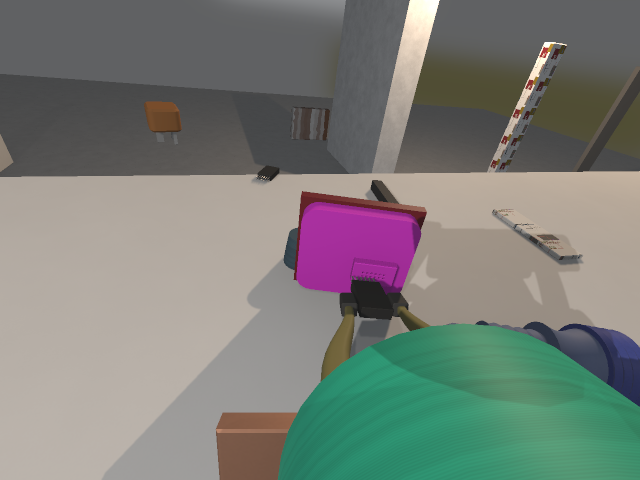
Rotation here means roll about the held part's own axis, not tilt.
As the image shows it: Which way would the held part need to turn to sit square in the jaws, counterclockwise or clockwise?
counterclockwise
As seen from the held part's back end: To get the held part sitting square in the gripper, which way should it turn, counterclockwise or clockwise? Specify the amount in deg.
counterclockwise, 9°
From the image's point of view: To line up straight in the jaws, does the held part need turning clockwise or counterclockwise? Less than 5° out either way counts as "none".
counterclockwise
